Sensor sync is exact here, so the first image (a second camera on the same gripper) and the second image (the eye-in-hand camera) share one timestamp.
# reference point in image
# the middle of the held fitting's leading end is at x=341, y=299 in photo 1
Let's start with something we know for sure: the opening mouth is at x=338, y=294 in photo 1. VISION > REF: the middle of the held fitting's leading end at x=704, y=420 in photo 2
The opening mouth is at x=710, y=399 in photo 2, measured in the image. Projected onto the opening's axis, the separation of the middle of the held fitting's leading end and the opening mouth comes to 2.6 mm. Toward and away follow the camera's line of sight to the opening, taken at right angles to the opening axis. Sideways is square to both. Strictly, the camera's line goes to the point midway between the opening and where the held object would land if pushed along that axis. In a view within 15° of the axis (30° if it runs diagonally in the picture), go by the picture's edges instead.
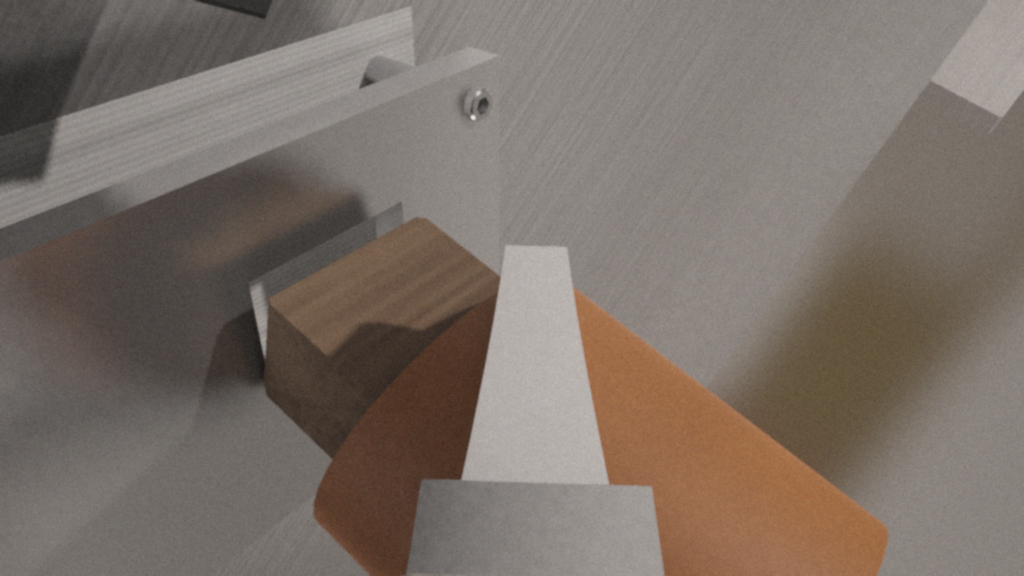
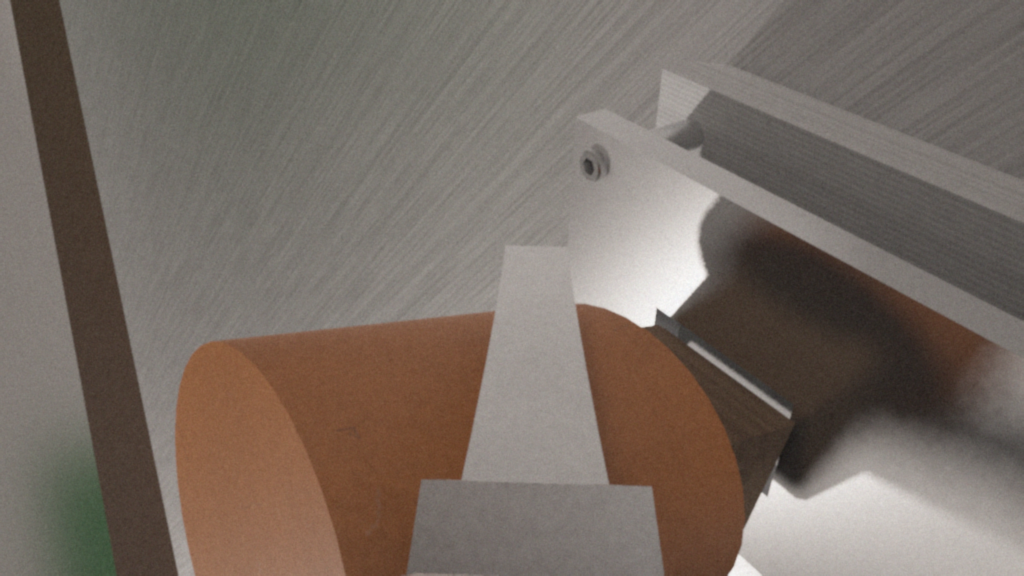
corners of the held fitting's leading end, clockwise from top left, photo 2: x=664, y=328, x=794, y=422, x=747, y=520, x=630, y=418
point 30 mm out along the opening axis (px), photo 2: x=540, y=491
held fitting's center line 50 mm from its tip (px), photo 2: x=395, y=502
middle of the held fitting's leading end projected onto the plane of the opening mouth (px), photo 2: x=717, y=413
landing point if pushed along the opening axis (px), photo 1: x=327, y=292

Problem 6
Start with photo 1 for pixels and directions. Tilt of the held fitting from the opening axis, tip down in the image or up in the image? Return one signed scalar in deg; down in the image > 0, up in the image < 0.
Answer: -11

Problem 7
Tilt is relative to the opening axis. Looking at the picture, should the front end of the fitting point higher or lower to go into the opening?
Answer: lower

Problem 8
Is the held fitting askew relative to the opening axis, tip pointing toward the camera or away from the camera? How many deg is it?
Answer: toward, 13°

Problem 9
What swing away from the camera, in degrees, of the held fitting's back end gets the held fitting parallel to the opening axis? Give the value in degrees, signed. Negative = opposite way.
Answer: -13

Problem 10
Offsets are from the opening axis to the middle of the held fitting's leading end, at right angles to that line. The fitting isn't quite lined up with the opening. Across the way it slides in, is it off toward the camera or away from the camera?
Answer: toward

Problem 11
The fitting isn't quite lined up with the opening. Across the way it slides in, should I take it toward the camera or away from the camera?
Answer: away

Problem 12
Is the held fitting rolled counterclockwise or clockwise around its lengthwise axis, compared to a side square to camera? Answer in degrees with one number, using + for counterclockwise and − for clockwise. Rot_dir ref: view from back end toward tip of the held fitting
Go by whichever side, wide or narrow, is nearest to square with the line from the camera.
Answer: -34

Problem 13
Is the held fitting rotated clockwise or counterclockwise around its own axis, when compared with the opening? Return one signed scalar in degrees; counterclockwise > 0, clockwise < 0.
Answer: 0

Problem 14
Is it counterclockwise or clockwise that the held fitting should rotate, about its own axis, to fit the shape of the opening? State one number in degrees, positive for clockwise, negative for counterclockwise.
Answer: 0

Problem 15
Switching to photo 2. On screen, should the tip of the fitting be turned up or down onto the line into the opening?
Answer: up

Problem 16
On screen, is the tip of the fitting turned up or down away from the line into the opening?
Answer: down
